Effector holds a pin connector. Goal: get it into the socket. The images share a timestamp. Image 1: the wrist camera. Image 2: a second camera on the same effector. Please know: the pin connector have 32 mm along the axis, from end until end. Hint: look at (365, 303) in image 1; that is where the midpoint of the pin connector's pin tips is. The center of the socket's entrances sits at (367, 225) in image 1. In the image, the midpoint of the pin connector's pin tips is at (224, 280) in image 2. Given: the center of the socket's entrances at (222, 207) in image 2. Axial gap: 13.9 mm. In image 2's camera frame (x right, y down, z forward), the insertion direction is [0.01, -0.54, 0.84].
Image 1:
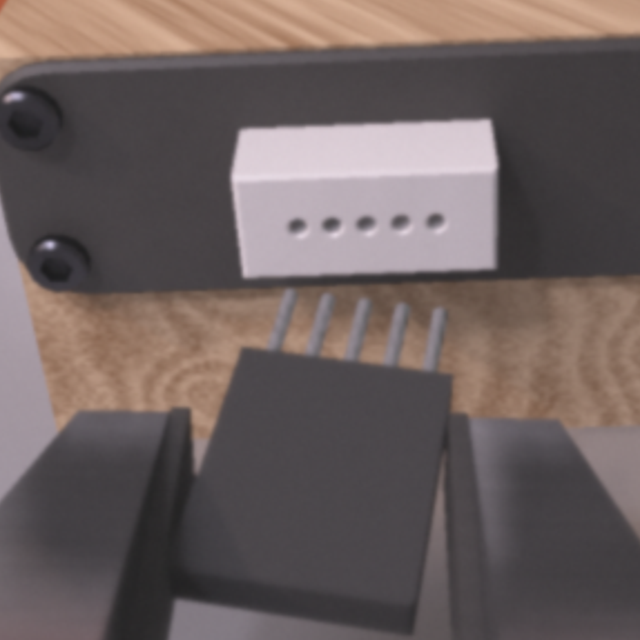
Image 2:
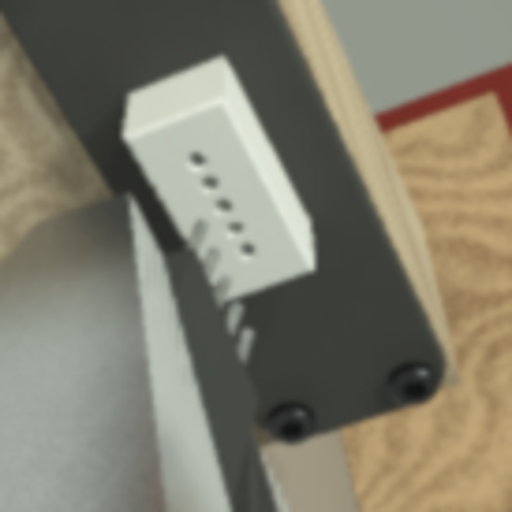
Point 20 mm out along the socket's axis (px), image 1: (365, 346)
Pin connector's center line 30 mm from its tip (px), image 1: (296, 575)
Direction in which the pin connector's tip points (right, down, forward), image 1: [0.17, -0.64, 0.75]
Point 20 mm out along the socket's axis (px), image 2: (222, 318)
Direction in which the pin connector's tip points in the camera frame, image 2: [0.19, -0.44, 0.88]
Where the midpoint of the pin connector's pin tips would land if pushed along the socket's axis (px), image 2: (224, 206)
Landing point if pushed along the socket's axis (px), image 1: (366, 223)
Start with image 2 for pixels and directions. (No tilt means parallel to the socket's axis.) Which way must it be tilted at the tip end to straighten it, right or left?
left
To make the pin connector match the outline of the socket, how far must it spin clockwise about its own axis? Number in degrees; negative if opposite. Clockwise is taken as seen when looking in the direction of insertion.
-4
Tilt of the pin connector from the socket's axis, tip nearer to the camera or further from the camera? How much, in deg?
Further, 6°
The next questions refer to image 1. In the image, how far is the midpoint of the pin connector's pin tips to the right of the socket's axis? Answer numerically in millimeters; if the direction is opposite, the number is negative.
0.0
